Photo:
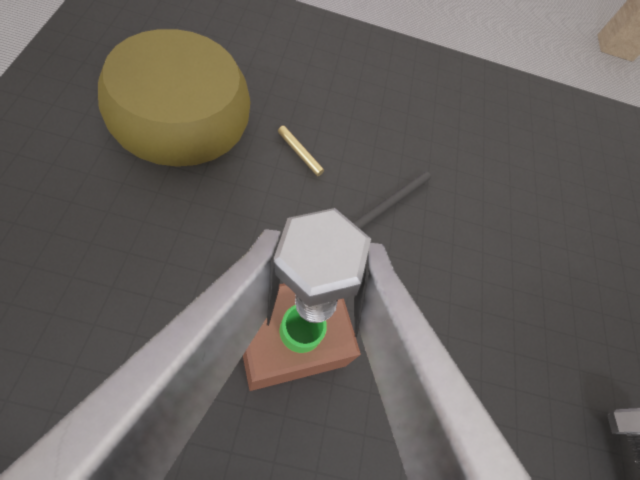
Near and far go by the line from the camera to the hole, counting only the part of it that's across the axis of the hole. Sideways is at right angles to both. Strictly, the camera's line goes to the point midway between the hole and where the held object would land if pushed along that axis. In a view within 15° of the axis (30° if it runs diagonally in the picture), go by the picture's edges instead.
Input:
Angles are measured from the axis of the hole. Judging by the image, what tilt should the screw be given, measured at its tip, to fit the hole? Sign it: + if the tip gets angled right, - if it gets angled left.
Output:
-7°
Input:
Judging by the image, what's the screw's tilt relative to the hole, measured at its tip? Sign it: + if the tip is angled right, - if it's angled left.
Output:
7°
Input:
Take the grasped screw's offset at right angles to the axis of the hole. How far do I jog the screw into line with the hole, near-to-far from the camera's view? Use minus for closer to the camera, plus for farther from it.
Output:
-2.0 mm
